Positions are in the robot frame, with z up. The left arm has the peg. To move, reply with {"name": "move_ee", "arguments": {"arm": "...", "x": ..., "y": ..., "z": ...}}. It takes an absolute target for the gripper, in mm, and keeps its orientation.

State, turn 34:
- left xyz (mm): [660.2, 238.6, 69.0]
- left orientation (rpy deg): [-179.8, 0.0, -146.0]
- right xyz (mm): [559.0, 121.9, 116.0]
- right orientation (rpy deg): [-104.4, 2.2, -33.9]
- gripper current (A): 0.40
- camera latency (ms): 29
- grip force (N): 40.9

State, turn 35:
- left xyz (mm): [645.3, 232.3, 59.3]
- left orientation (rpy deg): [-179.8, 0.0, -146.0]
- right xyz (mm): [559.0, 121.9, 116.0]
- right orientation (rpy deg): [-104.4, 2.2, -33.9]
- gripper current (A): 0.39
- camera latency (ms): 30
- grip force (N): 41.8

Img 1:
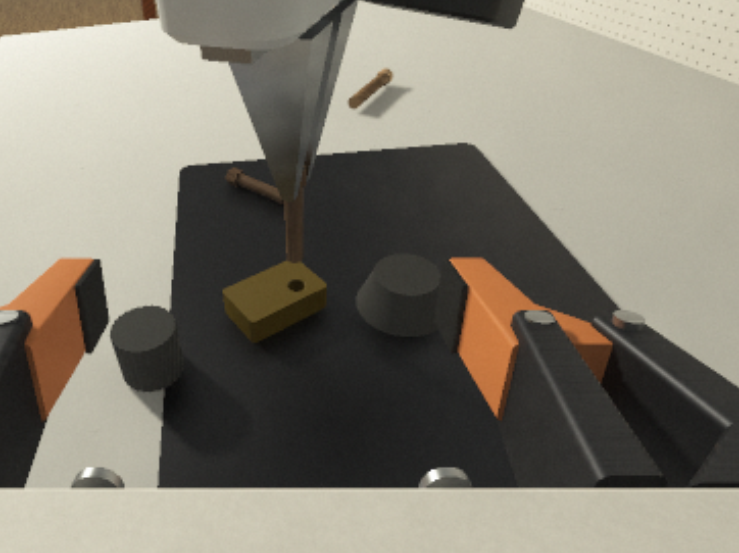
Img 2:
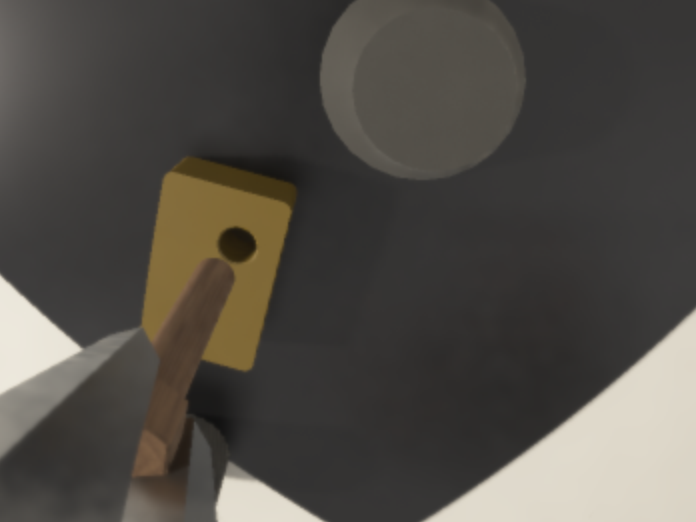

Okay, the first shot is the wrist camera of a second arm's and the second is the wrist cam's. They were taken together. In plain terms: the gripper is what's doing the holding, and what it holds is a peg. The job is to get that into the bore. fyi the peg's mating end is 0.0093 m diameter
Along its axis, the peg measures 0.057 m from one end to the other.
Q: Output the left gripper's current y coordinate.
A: 232.3 mm
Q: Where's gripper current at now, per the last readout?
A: 0.39 A
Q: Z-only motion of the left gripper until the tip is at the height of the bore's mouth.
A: {"name": "move_ee", "arguments": {"arm": "left", "x": 645.3, "y": 232.3, "z": 40.3}}
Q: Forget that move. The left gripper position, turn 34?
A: [660.2, 238.6, 69.0]
